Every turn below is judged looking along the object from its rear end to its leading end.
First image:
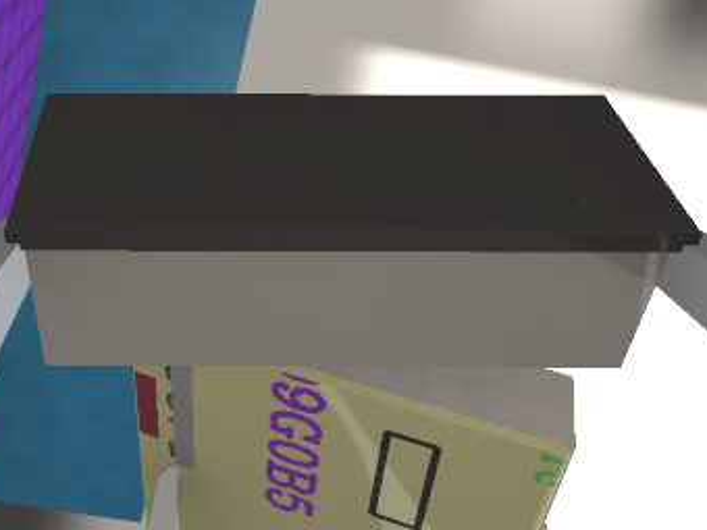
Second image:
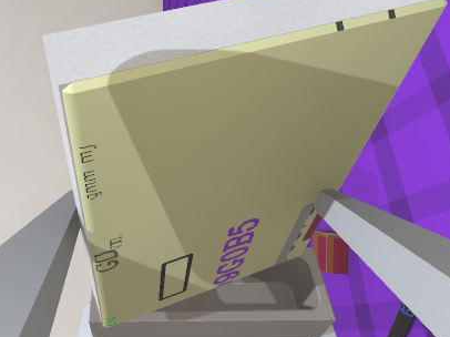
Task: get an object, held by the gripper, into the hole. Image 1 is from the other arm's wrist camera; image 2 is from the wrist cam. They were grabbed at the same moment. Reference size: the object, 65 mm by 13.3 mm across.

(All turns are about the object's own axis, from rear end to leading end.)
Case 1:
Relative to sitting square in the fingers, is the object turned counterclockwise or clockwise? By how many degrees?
Counterclockwise, 19°
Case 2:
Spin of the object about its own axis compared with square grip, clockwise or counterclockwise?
Counterclockwise
